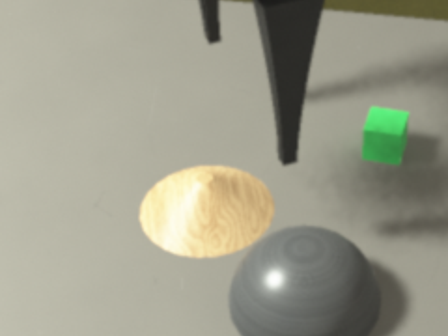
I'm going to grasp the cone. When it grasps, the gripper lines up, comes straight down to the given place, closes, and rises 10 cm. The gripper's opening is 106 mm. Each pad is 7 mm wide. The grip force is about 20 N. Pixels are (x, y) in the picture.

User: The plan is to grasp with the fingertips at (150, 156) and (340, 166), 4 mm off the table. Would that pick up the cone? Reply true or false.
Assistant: false
